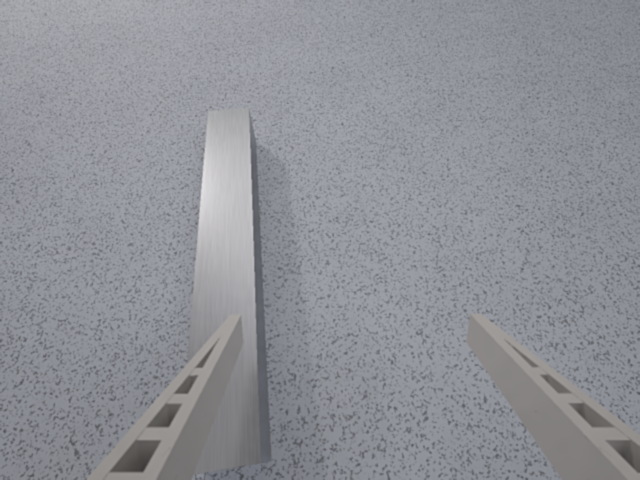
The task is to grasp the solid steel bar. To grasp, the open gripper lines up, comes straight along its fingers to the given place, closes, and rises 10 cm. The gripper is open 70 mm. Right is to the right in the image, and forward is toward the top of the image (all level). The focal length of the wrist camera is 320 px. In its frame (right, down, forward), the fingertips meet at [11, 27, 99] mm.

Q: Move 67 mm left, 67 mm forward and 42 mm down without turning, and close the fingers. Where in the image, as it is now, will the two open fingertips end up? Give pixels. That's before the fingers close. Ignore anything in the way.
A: [151, 232] and [281, 232]

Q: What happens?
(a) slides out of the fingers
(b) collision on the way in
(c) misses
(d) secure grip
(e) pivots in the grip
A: d

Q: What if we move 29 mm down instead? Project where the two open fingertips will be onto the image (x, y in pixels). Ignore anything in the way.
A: [258, 353] and [439, 352]

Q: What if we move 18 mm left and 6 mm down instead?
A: [191, 334] and [405, 334]

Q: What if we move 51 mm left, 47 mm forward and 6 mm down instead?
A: [137, 220] and [307, 219]

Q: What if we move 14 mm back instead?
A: [237, 377] and [482, 377]
